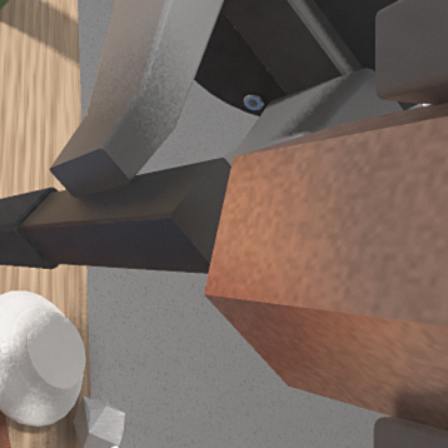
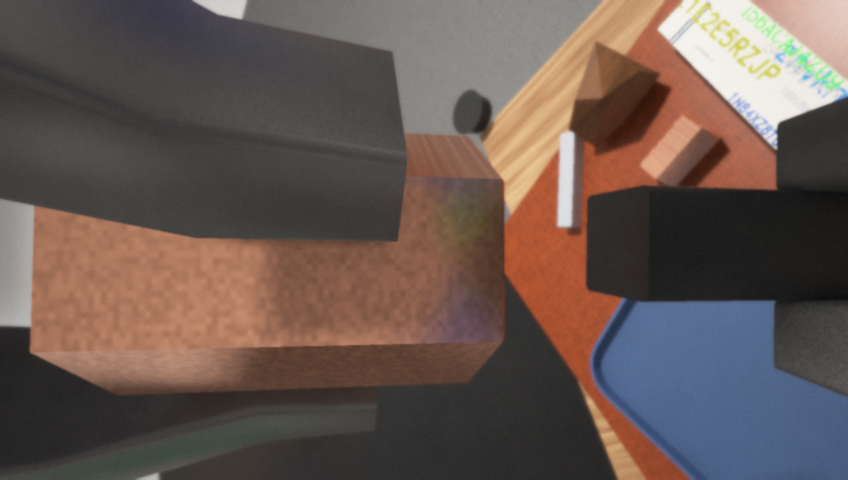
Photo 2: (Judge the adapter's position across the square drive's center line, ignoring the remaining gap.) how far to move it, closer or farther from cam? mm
closer, 5.4 mm

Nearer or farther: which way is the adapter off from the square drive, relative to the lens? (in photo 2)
Farther

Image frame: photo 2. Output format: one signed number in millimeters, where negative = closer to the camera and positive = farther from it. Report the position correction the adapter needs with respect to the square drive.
-5.4

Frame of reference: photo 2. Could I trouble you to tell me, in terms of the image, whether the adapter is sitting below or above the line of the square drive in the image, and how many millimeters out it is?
Below, 2.0 mm

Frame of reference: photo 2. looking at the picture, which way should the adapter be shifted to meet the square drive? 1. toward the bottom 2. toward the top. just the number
2

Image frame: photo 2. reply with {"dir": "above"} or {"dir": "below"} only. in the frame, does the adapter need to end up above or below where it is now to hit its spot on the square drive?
{"dir": "above"}
